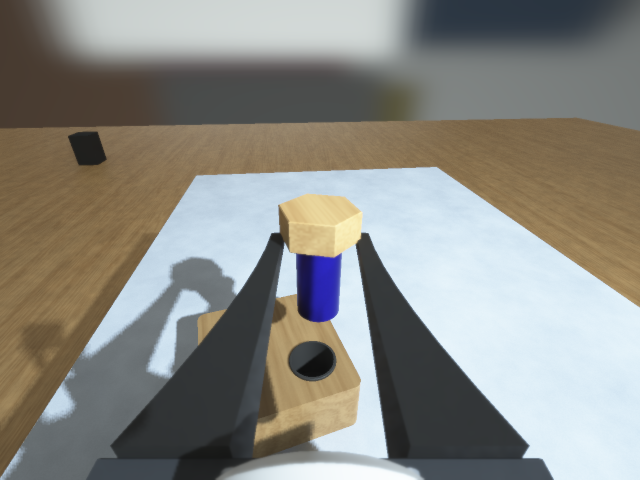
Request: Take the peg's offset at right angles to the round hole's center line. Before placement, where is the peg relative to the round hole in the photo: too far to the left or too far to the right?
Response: It's too far to the right.
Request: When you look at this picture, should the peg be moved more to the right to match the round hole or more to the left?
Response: left
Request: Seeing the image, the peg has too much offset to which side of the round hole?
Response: The right
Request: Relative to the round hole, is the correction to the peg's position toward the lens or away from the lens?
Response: Toward the lens
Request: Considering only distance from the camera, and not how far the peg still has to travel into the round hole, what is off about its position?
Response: It is too far from the camera
